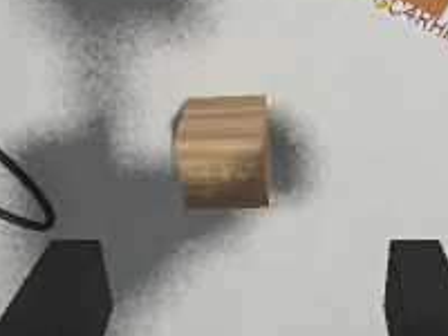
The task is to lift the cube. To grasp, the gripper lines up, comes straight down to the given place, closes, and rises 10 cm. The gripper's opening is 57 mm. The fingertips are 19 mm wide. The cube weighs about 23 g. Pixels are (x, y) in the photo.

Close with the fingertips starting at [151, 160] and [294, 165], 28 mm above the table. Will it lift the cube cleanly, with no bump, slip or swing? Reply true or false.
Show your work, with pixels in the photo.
Way in: clear.
The fingers overlap it by 6 mm from their tips.
Width at the pads: 35 mm
Once gripped, the pads press on it about 5° from head-on.
Weight: about 23 g
Center of mass: [226, 151], 2 mm horizontally from the middle of where it's gripped
The pads can hold that.
Answer: true
